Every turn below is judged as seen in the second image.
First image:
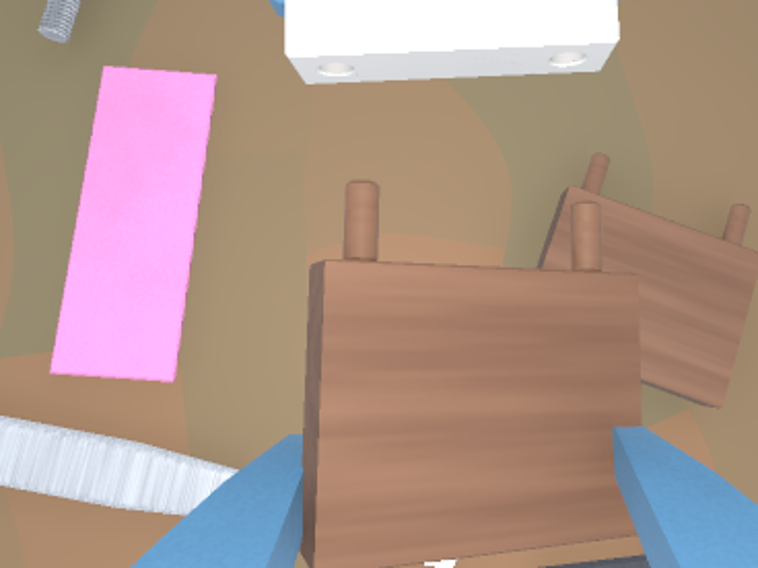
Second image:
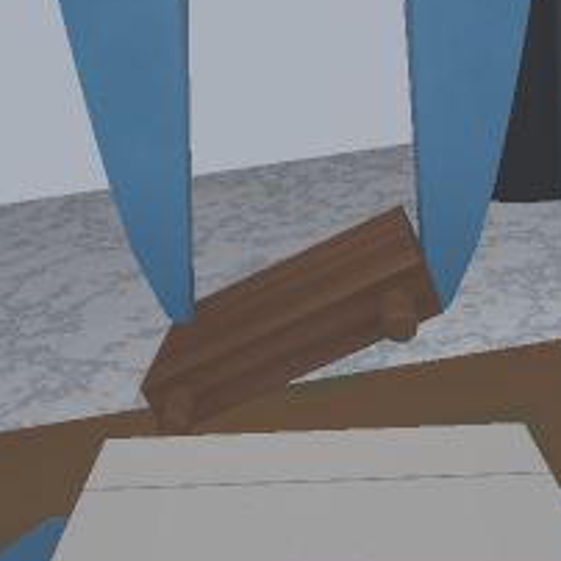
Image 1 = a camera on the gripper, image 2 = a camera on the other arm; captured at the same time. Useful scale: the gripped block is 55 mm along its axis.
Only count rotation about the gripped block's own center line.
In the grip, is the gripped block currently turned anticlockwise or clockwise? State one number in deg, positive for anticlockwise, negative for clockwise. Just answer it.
24
